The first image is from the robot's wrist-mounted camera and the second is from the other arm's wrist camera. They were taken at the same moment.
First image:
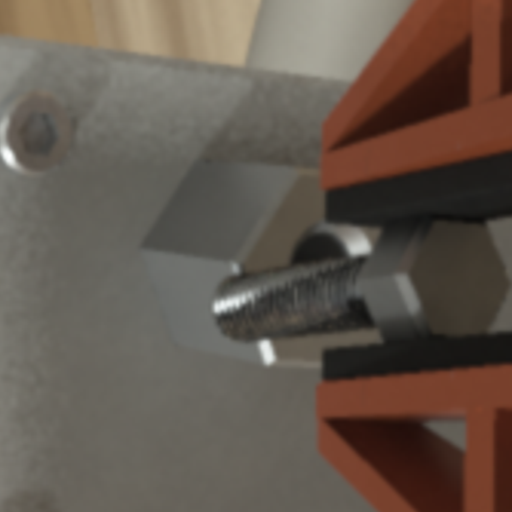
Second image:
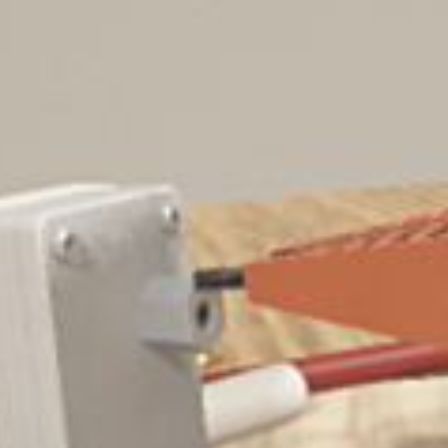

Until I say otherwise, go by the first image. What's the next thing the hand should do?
Tilt the gripped component's back end 10.8° toward the bottom of the picture, pivoting on its tip. Move the gripped component 3 mm toward the top of the picture and 6 mm away from the viewer. Then slide it straight in.
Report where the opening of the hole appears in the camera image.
(330, 271)
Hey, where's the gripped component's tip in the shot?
(239, 308)
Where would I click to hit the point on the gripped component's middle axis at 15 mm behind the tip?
(417, 284)
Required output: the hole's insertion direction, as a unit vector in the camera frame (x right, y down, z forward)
[-0.39, -0.18, 0.90]
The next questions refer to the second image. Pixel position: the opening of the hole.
(207, 315)
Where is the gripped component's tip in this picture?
(197, 280)
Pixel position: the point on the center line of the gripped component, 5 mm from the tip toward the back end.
(225, 279)
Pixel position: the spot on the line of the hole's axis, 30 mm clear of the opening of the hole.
(366, 316)
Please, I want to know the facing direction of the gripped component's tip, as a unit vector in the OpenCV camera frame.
[-0.97, 0.04, 0.25]
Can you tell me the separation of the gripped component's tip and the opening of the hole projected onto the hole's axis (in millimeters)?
0 mm
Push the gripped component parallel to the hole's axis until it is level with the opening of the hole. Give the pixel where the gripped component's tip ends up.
(194, 280)
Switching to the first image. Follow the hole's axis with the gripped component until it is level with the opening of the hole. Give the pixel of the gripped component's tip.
(234, 307)
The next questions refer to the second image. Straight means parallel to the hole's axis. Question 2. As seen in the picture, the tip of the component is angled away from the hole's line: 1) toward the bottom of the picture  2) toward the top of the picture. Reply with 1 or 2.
1
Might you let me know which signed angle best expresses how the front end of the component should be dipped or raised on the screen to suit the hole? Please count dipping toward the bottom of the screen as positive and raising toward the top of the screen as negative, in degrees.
-2.9°
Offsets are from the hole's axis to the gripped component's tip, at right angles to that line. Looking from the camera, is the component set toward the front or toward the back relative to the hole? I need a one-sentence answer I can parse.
It is set toward the front.
